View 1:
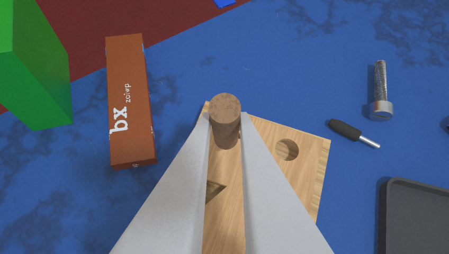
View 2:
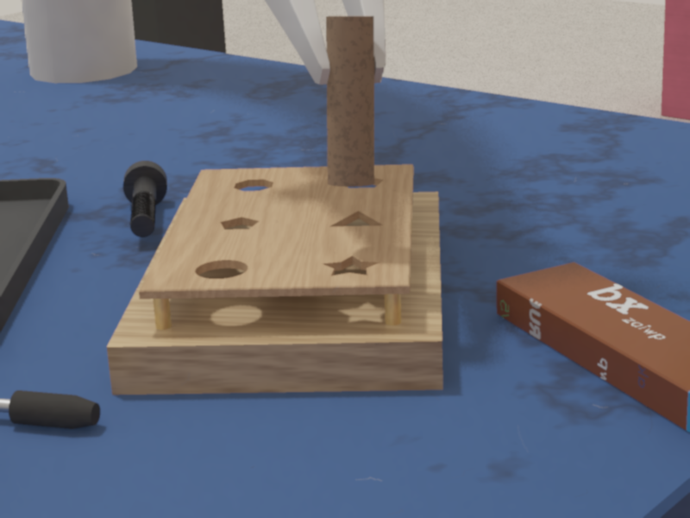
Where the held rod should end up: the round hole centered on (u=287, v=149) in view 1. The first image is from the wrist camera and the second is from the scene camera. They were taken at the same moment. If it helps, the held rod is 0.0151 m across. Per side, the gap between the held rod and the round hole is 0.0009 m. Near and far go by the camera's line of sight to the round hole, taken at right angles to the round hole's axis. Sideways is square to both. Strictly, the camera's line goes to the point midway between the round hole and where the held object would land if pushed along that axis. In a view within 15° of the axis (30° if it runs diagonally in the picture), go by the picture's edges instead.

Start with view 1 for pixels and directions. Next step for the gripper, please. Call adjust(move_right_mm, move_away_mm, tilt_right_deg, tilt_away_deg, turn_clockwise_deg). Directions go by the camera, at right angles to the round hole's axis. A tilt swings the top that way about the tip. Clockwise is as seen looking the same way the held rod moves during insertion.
adjust(39.8, 19.7, 1, 10, 0)
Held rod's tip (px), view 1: x=226, y=137
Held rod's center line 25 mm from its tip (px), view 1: x=225, y=126
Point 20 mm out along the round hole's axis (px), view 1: x=294, y=137
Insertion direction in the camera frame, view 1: [-0.06, 0.44, 0.90]
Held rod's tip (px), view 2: x=351, y=183
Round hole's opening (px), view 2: x=221, y=269
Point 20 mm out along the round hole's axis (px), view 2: x=216, y=209
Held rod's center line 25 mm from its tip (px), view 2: x=350, y=105
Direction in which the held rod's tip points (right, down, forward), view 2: [0.01, 0.98, 0.19]
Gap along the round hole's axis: 22.4 mm
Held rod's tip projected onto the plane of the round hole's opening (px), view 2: x=354, y=248
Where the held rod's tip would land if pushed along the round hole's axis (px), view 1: x=223, y=151
